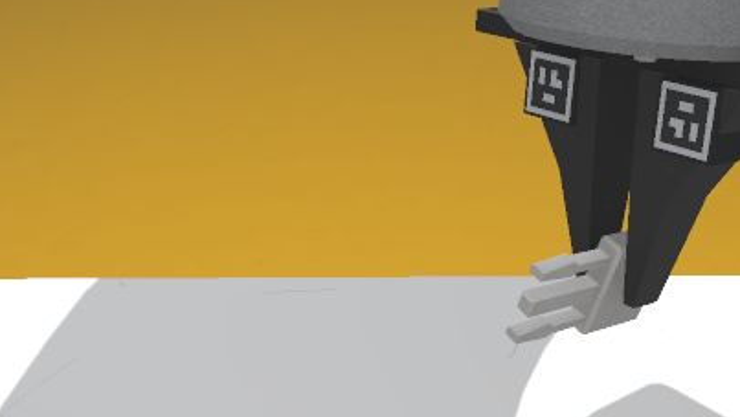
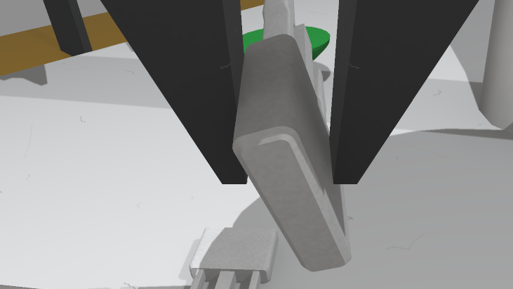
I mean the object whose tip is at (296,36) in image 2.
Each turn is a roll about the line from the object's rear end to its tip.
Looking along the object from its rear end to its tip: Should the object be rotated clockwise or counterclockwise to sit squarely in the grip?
clockwise
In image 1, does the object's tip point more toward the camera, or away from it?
toward
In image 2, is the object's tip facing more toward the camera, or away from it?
away
